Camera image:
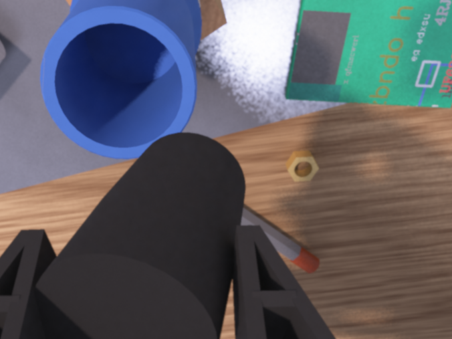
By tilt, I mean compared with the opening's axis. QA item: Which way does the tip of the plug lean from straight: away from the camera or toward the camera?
The tip leans 2.3° toward the camera.

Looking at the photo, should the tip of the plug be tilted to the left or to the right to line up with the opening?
To the left.

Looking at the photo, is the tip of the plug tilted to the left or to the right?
To the right.

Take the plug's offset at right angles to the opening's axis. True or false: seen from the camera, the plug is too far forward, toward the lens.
False

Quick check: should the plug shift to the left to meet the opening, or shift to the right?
It should shift to the left.

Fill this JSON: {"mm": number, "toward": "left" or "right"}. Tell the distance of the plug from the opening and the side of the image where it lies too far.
{"mm": 14.3, "toward": "right"}
